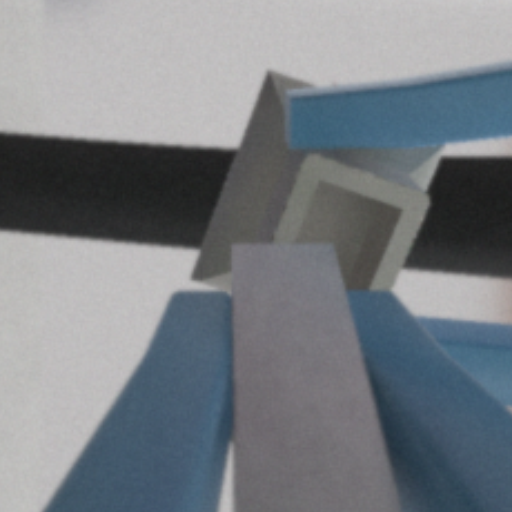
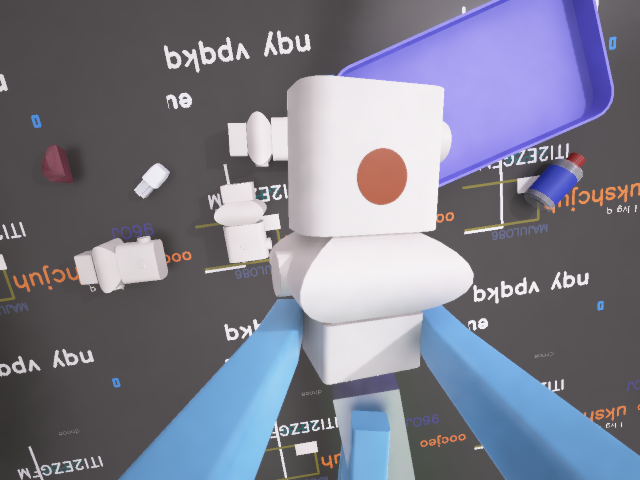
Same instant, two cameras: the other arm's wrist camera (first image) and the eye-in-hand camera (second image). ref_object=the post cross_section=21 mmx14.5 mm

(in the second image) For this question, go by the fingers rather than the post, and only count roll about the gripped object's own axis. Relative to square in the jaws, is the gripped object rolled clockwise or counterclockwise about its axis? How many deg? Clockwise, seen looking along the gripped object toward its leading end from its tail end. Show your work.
Across its leading end, its midline runs from (311, 364) to (401, 349)
Square in the fingers, that would run from (309, 355) to (407, 357)
So it's rolled about 20° counterclockwise
Answer: Counterclockwise, 20 degrees
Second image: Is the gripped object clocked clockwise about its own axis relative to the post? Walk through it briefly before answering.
Across its leading end, its midline runs from (311, 364) to (401, 349)
Matched to the post, that would run from (309, 355) to (407, 357)
So it's rolled about 20° counterclockwise
Answer: No
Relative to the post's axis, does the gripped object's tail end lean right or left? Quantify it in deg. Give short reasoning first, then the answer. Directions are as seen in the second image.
Leading end at (358, 356)
50 mm back along its center line: (362, 185)
If it were straight, that would be at (325, 189)
The difference has a component of 37.0 px right
At about 3.71 px/mm, that's 37.0 / 3.71 = 10.0 mm
Its tail end leans asin(10.0 / 50) = 12° that way, so its leading end points left
Answer: Right, 12 degrees
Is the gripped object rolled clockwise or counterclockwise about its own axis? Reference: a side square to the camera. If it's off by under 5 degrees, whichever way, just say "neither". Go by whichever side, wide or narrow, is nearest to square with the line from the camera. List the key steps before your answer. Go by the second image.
Across its leading end, its midline runs from (311, 364) to (401, 349)
Square to the camera, that would run from (310, 353) to (408, 359)
So it's rolled about 25° counterclockwise
Answer: Counterclockwise
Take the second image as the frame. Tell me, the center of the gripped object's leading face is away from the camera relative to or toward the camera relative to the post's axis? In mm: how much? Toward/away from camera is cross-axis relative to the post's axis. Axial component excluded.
Toward, 10.5 mm
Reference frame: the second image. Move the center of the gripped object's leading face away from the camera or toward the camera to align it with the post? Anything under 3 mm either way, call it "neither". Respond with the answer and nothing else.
Away
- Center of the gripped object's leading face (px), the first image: (337, 253)
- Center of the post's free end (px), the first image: (280, 305)
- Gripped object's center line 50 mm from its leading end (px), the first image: (304, 179)
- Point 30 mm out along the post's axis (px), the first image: (269, 210)
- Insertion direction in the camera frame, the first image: [0.00, 0.40, -0.91]
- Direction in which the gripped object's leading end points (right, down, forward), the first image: [0.01, 0.21, -0.98]
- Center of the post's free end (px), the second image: (363, 381)
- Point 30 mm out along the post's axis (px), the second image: (347, 296)
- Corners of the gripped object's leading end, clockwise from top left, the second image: (301, 346), (383, 333), (422, 367), (324, 386)
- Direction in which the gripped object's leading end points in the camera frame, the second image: [0.00, 0.98, 0.18]
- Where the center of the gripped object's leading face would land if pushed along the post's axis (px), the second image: (367, 401)
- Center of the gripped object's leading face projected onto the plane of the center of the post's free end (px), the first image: (351, 305)
